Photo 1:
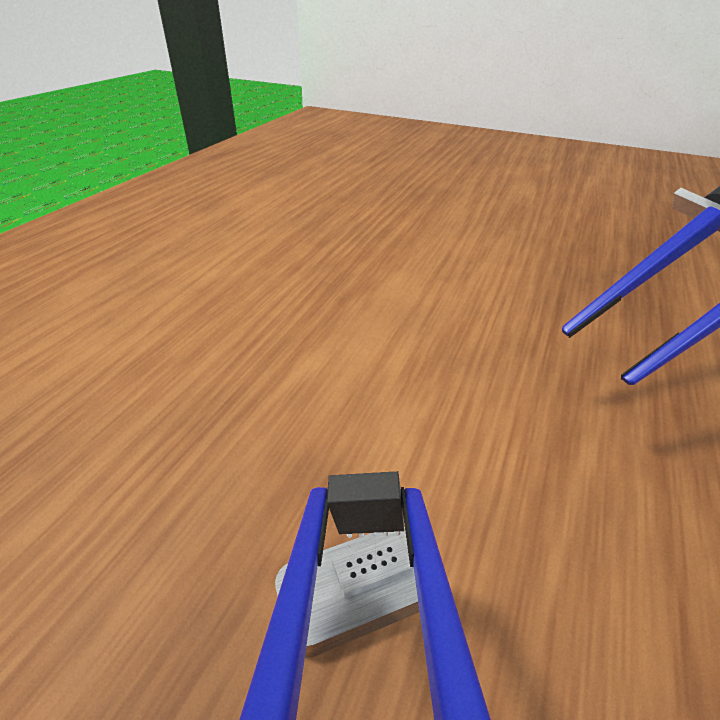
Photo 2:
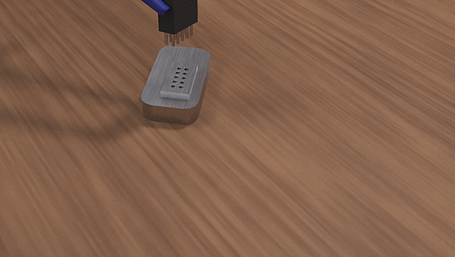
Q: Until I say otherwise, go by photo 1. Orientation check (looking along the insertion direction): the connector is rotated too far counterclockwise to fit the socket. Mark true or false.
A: False
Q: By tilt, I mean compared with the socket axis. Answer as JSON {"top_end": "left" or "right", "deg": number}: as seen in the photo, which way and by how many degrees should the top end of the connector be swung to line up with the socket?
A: {"top_end": "right", "deg": 8}
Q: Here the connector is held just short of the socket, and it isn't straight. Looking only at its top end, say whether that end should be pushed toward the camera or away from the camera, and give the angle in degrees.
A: Away from the camera, 7°
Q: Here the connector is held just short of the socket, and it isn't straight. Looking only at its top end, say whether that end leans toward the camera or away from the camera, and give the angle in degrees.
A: Toward the camera, 7°
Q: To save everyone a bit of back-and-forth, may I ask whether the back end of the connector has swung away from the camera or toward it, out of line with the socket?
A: Toward
